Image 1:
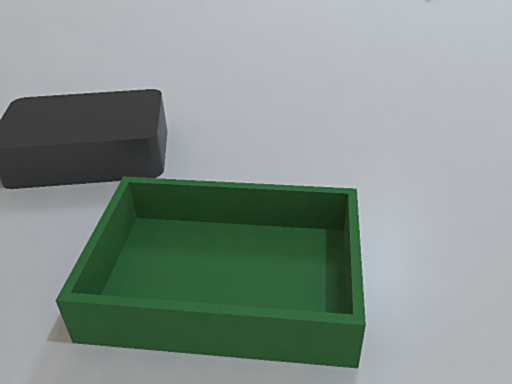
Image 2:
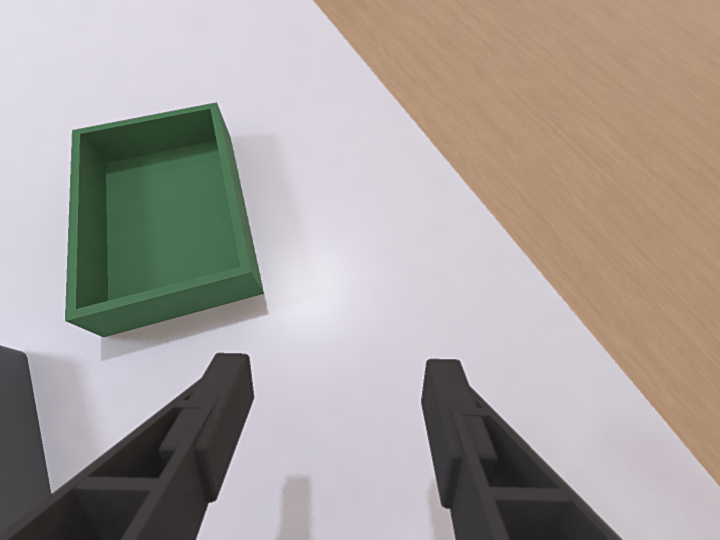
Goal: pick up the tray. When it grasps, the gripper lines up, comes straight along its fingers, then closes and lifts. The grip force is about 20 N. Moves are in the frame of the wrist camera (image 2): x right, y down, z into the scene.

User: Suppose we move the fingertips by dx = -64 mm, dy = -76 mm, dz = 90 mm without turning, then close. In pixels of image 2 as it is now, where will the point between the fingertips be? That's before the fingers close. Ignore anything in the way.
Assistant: (225, 180)

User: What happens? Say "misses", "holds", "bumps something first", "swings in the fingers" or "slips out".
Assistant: holds
